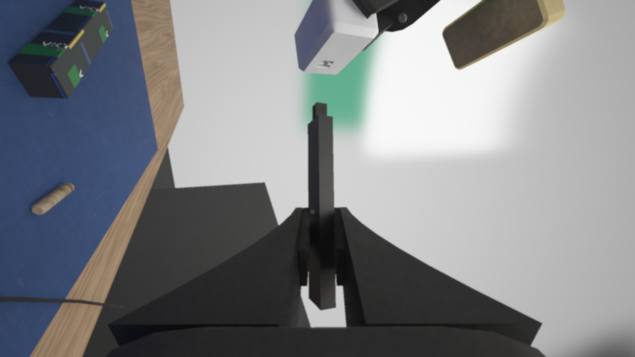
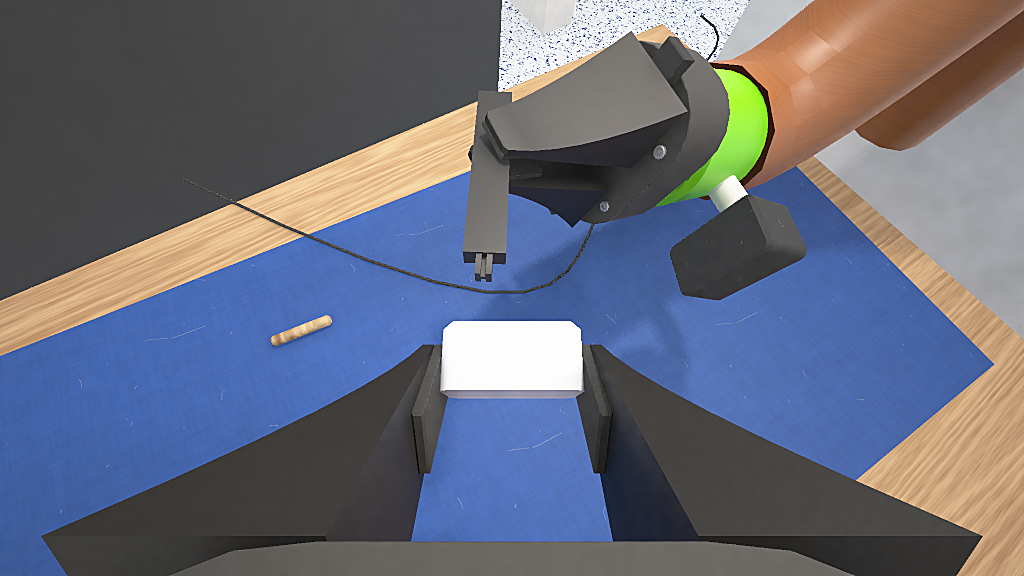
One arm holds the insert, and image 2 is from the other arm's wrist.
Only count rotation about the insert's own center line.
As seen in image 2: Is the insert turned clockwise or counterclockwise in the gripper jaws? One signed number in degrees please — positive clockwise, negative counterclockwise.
-23

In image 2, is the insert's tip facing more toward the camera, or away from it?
toward

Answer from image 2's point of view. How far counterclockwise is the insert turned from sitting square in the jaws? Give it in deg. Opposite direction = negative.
23

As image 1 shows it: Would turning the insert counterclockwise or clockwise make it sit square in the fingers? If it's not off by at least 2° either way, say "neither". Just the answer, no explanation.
counterclockwise
